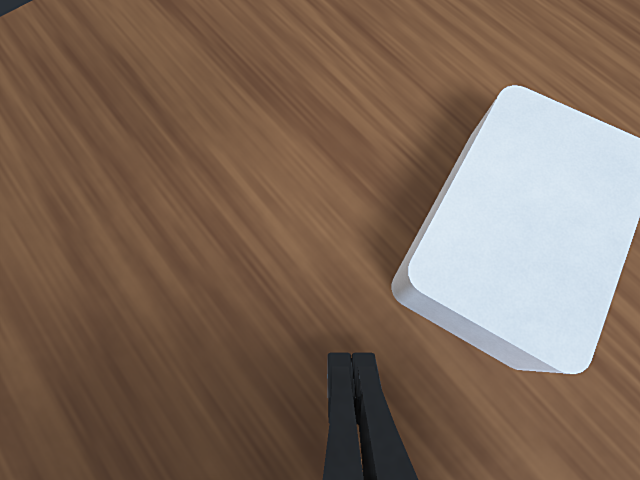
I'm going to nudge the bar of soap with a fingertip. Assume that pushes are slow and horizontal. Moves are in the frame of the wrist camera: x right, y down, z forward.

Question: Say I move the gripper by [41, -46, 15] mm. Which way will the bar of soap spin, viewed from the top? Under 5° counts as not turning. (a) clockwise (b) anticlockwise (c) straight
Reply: a

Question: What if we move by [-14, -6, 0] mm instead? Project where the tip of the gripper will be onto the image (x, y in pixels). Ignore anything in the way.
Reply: [307, 346]

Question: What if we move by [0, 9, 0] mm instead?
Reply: [350, 394]
